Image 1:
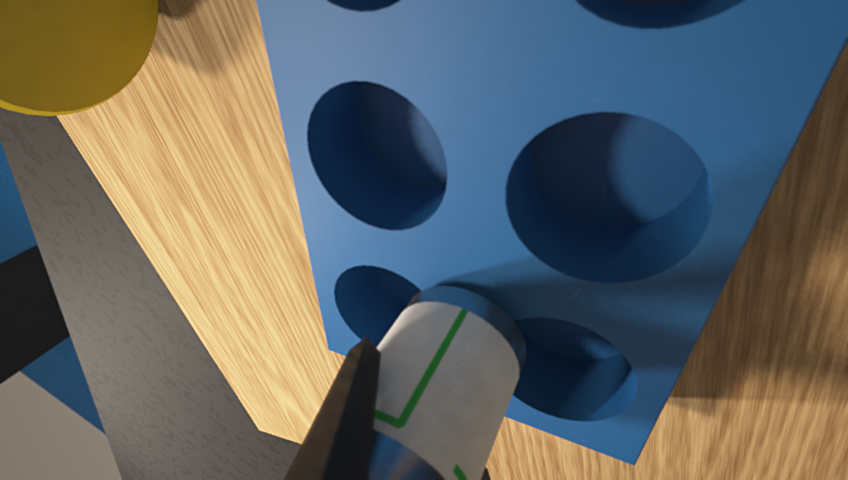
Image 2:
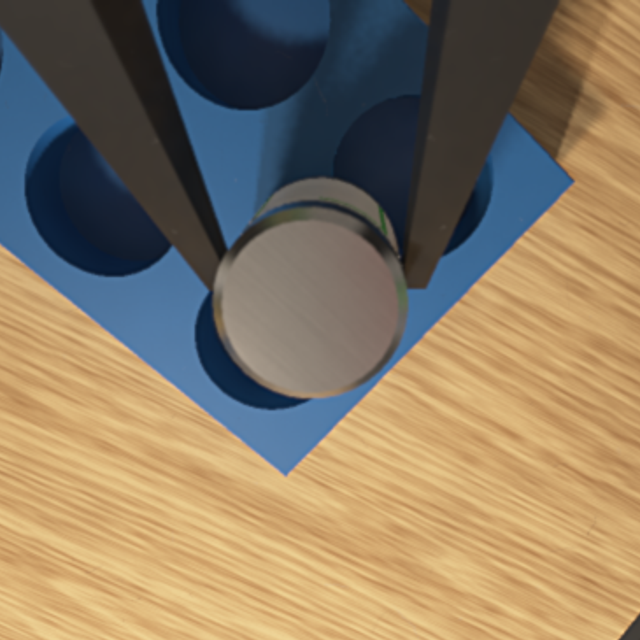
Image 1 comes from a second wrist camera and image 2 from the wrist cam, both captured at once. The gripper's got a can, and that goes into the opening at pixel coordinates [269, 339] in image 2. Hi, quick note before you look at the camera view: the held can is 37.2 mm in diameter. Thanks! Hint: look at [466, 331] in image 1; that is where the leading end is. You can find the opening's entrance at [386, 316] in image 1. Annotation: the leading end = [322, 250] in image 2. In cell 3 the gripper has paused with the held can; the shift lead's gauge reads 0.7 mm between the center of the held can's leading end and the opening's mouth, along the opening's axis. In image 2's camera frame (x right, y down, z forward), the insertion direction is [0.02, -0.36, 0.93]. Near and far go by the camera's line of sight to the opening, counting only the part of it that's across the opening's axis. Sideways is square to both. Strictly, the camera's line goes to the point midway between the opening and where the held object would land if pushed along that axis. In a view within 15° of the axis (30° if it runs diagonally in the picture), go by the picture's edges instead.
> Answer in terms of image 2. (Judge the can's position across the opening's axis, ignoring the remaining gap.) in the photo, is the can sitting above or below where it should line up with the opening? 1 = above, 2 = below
1
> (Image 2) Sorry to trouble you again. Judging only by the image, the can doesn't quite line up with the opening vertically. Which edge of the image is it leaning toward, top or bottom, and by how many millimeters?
Top, 23.8 mm
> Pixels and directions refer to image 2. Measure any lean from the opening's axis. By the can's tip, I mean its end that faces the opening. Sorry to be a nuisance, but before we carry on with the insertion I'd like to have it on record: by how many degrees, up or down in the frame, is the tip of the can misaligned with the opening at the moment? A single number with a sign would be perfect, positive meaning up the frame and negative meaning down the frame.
+2°
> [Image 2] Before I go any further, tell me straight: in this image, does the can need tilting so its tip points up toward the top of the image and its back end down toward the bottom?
No
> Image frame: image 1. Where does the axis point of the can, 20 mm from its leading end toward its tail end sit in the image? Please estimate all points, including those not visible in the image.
[437, 383]
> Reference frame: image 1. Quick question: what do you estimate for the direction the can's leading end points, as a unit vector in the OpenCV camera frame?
[0.44, -0.55, 0.71]
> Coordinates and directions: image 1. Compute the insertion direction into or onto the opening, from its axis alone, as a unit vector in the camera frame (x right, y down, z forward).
[0.42, -0.54, 0.73]
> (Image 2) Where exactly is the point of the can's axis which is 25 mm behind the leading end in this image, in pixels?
[318, 271]
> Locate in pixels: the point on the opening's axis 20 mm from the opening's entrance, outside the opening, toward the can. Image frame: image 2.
[261, 361]
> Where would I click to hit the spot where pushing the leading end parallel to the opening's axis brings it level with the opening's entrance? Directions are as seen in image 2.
[322, 249]
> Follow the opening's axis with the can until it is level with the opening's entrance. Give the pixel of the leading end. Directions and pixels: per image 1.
[466, 329]
